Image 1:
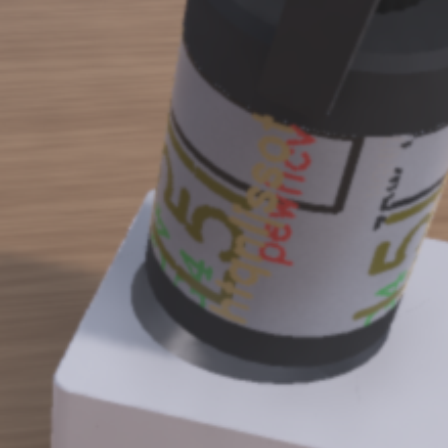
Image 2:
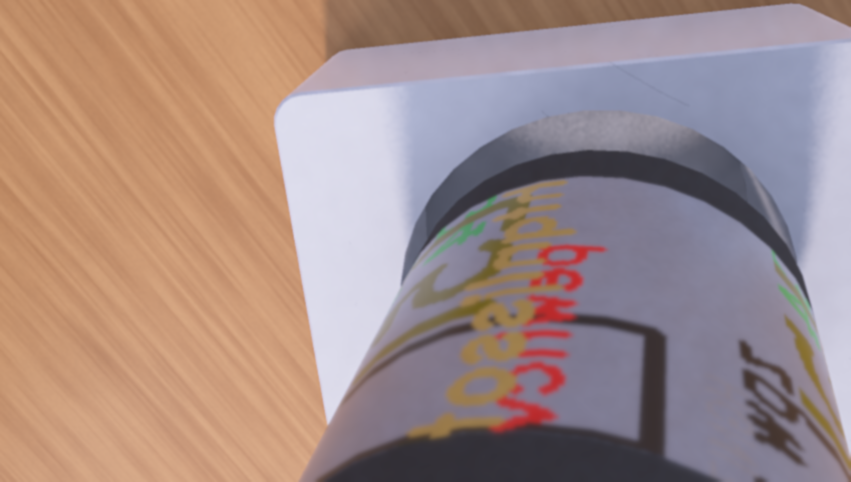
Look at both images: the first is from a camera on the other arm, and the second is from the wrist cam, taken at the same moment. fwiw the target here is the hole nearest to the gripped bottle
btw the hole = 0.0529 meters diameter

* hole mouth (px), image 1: (260, 300)
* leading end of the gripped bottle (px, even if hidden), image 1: (270, 279)
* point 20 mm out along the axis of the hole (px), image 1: (273, 217)
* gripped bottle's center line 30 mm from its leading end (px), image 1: (301, 161)
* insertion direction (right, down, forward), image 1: [-0.06, 0.79, 0.61]
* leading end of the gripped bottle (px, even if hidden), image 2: (600, 328)
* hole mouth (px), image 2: (594, 302)
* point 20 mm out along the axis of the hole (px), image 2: (604, 375)
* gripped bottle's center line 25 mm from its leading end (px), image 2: (584, 450)
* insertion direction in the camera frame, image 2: [0.12, -0.36, 0.93]
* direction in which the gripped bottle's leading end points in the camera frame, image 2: [0.24, -0.44, 0.87]
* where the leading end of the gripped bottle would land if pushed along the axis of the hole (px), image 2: (598, 310)
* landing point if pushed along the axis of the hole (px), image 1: (266, 300)

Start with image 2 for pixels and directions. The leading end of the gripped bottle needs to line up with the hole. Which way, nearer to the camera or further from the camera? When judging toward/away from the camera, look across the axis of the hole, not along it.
nearer

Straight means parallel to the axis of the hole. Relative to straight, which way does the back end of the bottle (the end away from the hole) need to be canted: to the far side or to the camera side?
Camera side

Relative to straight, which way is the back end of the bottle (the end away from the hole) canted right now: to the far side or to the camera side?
Far side
